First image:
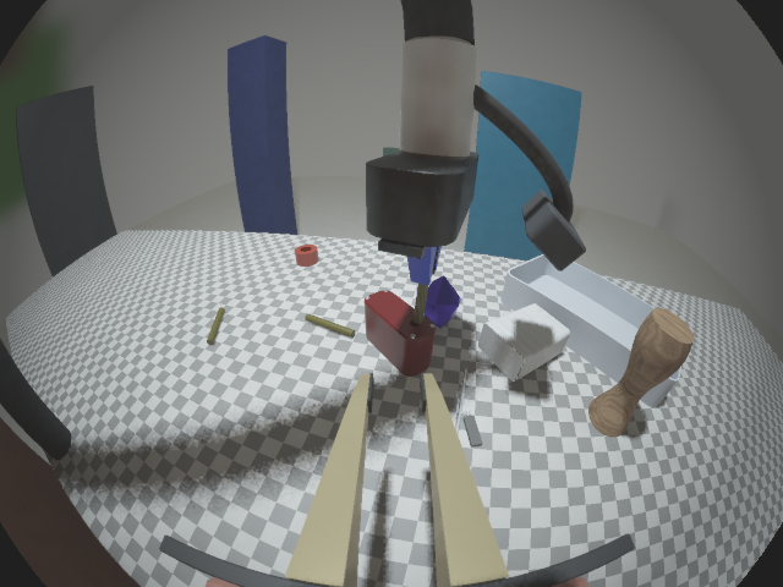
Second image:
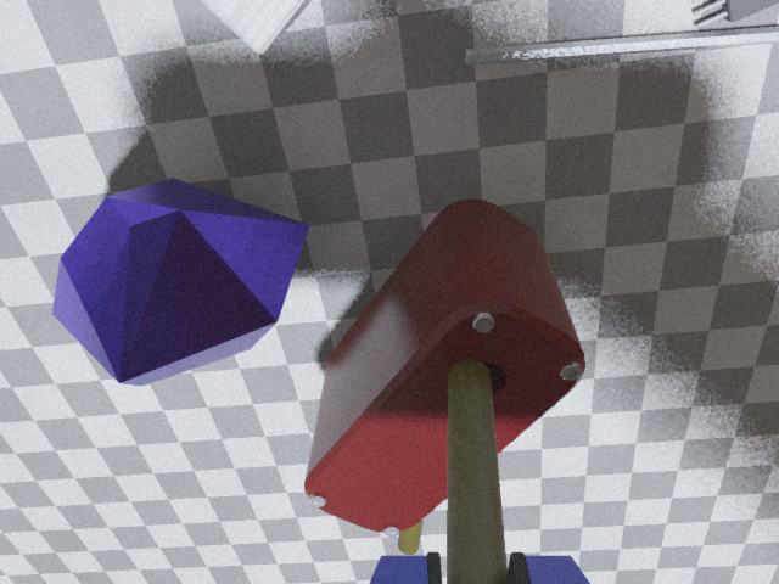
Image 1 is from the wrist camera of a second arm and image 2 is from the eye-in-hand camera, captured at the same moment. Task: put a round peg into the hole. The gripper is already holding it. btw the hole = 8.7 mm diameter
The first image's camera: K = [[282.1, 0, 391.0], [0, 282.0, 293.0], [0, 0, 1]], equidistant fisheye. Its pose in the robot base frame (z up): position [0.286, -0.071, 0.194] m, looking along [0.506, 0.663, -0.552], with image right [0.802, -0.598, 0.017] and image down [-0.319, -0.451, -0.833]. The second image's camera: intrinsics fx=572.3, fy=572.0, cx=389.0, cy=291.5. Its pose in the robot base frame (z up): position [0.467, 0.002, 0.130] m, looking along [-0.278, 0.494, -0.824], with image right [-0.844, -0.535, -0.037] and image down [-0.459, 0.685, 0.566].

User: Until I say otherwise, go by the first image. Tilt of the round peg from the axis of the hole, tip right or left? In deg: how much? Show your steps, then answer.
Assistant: Tip at (417, 321)
30 mm back along its center line: (422, 290)
If it were straight, that would be at (420, 291)
The difference has a component of 1.6 px right
At about 1.28 px/mm, that's 1.6 / 1.28 = 1.2 mm
Its back end leans asin(1.2 / 30) = 2° that way, so its tip points left
So: left, 2 degrees

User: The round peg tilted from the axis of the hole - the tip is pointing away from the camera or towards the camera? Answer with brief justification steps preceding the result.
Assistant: If it were straight, the round peg would be seen about 51° from end-on
It's seen about 54° from end-on
Its back end leans 54 - 51 = 3° away from the camera, so its tip points towards the camera
So: towards

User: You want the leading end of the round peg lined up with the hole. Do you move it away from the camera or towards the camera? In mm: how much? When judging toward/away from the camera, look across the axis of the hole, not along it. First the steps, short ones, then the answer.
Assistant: The first image: tip at (417, 321), hole at (414, 323)
The second image: tip at (469, 373), hole at (485, 379)
Let g be the gap along the axis, d the offset away from the first image's camera, and s the offset to the right in the first image
s ≈ 2.5 mm
In the first image it looks 2.1 mm out along the axis: 0.77 g + 0.63 d = 2.1
In the second image it looks -3.0 mm across the axis (right is positive): -1.0 d - 0.04 s = -3.0
Solving: g = 0.4 mm, d = 2.9 mm
So: towards, 2.9 mm

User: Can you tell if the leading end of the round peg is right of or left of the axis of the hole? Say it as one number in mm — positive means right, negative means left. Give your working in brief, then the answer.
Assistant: Tip at (417, 321), hole at (414, 323)
Gap along the axis ≈ 0.4 mm
Pushed straight in, it lands at (417, 321)
Its miss has a component of 3.0 px right
Scale that way ≈ 1.2 px/mm
Offset = 3.0 / 1.2 = 2.5 mm
So: 2.5
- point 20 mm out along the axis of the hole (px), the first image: (416, 303)
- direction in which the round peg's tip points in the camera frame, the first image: [-0.07, 0.85, 0.52]
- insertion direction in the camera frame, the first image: [-0.02, 0.83, 0.55]
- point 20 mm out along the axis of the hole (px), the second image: (497, 460)
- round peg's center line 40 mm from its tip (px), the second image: (476, 563)
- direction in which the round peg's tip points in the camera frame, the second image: [0.09, -0.54, 0.84]
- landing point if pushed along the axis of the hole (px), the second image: (468, 372)

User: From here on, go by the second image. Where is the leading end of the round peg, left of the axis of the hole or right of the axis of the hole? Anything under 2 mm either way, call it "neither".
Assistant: left
